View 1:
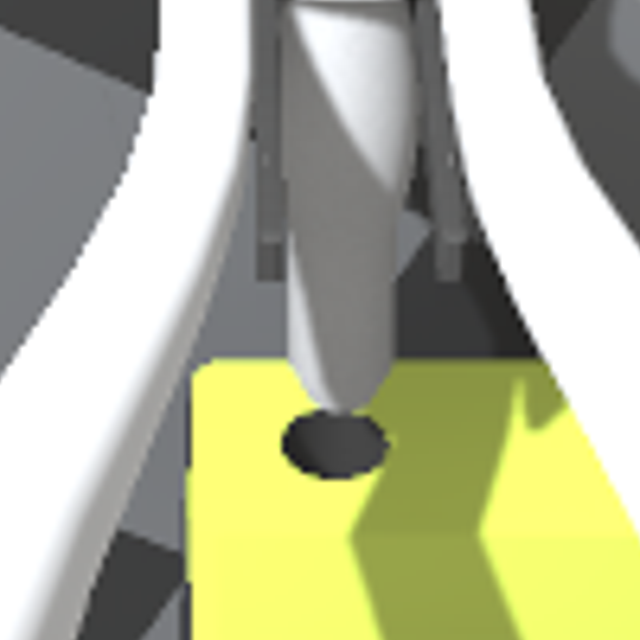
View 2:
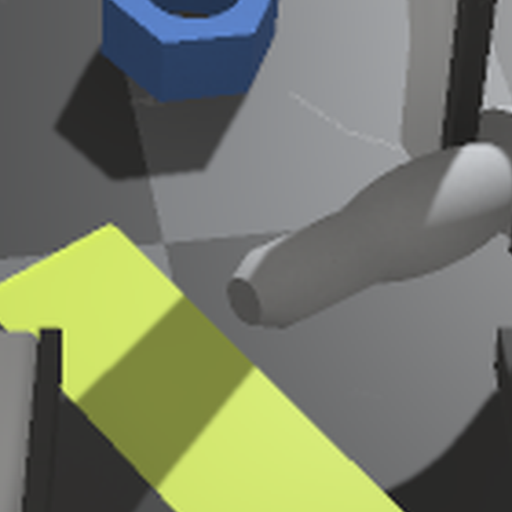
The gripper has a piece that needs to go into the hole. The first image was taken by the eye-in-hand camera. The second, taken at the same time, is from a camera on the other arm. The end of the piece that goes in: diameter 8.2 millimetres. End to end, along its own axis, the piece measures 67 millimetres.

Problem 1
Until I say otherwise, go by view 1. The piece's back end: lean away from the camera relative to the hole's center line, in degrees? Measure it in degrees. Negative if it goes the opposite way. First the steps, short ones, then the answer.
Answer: Tip at (340, 395)
30 mm back along its center line: (344, 45)
If it were straight, that would be at (348, 71)
The difference has a component of 29.5 px further from the camera
At about 7.24 px/mm, that's 29.5 / 7.24 = 4.1 mm
Its back end leans asin(4.1 / 30) = 8° that way, so its tip points nearer to the camera
So: 8
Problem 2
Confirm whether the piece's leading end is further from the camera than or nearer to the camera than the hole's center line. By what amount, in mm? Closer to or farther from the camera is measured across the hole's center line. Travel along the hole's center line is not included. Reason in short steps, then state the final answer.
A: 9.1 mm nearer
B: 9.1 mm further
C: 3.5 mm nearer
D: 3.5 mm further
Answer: View 1: tip at (340, 395), hole at (334, 443)
View 2: tip at (244, 301), hole at (175, 361)
Let g be the gap along the axis, d the offset away from view 1's camera, and s the offset to the right in view 1
s ≈ 0.4 mm
In view 1 it looks 3.7 mm out along the axis: 0.75 g + 0.66 d = 3.7
In view 2 it looks 8.6 mm out along the axis: 0.91 g - 0.34 d + 0.23 s = 8.6
Solving: g = 8.0 mm, d = -3.5 mm
So: C
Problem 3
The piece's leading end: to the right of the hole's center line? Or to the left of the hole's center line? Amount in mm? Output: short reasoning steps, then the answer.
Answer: Tip at (340, 395), hole at (334, 443)
Gap along the axis ≈ 8.0 mm
Pushed straight in, it lands at (338, 473)
Its miss has a component of 5.0 px to the right
Scale that way ≈ 12.38 px/mm
Offset = 5.0 / 12.38 = 0.4 mm
So: 0.4 mm right
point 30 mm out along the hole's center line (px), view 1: (341, 136)
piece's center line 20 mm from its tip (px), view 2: (394, 229)
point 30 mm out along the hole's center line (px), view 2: (407, 225)
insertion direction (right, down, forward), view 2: [-0.78, 0.45, -0.42]
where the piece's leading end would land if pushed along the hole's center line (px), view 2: (178, 339)
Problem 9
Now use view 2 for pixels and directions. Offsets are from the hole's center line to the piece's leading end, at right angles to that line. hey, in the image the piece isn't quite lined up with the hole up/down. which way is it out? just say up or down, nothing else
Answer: up
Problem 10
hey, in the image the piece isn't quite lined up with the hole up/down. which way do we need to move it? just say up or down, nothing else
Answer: down
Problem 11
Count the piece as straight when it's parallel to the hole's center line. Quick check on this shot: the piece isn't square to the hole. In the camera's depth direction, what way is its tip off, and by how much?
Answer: Toward the camera, 7°
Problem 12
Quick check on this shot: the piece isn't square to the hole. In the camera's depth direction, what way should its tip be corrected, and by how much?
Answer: Away from the camera, 7°
